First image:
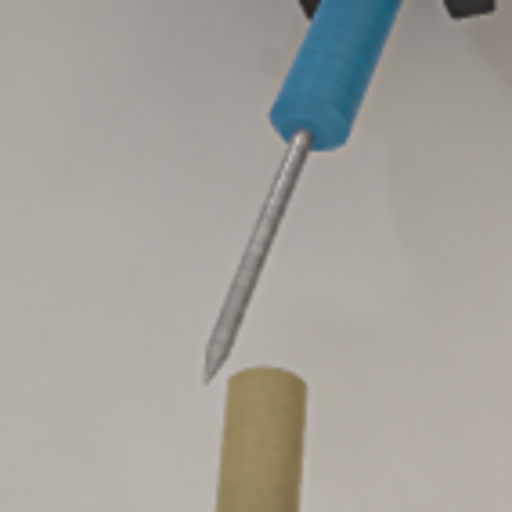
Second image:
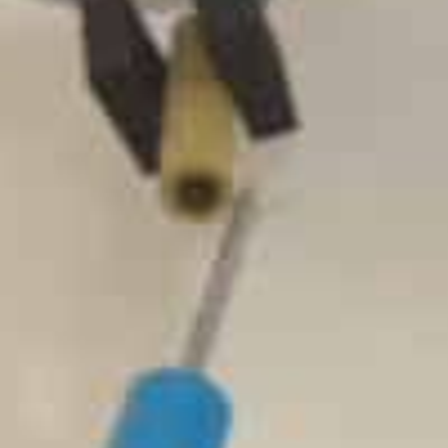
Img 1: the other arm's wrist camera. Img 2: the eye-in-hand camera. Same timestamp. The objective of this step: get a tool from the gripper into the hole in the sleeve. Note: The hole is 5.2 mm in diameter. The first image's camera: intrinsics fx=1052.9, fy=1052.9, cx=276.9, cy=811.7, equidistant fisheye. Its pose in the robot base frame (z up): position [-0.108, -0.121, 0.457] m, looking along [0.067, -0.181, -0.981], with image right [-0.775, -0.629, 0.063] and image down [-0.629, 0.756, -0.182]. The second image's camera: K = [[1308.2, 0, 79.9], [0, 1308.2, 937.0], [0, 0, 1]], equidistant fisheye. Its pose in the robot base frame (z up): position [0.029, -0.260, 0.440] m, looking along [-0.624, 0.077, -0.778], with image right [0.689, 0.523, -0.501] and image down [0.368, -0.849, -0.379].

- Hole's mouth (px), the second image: [196, 193]
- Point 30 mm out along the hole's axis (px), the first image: [286, 165]
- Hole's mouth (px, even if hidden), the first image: [267, 383]

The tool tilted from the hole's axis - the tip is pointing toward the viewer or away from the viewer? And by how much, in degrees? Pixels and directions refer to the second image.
6 degrees toward

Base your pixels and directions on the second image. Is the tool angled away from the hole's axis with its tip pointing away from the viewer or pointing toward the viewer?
Toward
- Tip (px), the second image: [255, 183]
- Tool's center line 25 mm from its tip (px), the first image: [274, 209]
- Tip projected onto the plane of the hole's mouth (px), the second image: [255, 182]
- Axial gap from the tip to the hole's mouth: 0 mm

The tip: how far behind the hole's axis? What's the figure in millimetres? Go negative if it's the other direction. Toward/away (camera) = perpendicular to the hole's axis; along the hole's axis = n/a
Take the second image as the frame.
-1

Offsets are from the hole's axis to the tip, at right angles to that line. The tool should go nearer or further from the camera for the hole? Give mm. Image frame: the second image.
Further, 1 mm.
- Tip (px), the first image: [205, 384]

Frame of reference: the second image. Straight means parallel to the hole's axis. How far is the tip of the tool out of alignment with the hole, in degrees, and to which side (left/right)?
11 degrees, right

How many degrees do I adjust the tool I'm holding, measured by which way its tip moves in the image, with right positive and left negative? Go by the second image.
-11°
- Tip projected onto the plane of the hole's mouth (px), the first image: [205, 385]

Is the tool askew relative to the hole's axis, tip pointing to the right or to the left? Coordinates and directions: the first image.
Left
